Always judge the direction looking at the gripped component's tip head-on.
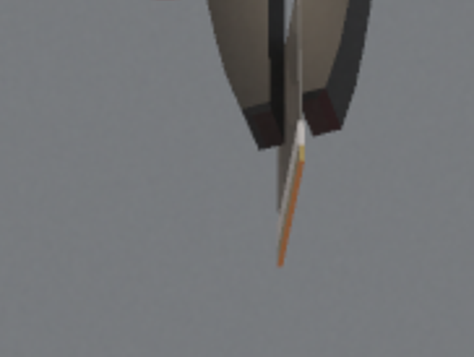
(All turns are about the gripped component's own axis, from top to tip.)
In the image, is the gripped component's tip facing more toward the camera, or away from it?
toward
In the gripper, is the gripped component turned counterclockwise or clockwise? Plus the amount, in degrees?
clockwise, 27 degrees
